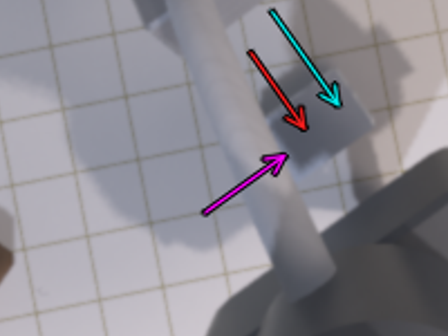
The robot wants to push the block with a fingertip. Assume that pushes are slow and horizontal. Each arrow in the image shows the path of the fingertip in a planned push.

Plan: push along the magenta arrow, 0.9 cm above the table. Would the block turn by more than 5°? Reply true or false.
false
